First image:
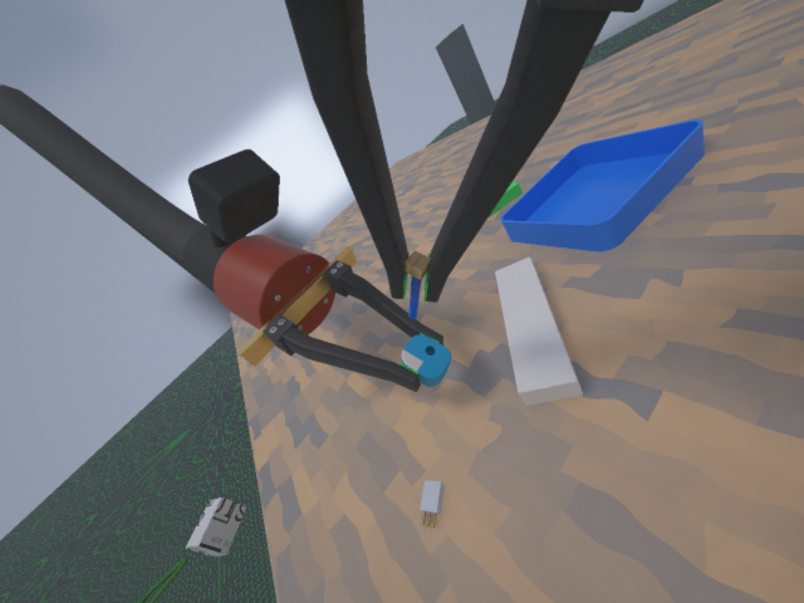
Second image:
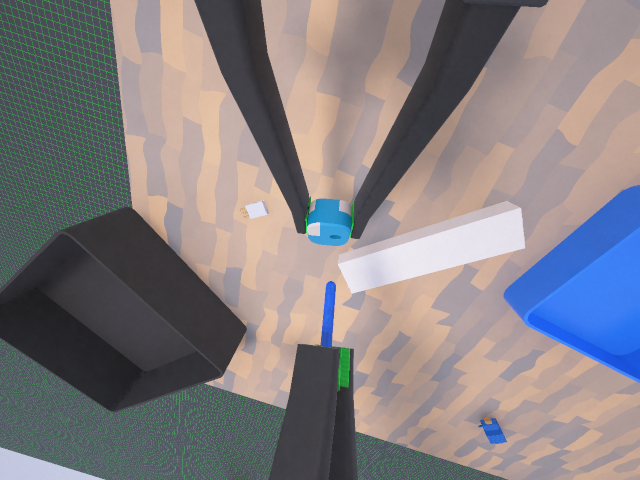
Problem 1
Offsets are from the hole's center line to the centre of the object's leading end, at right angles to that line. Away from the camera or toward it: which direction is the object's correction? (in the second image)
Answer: Away from the camera.
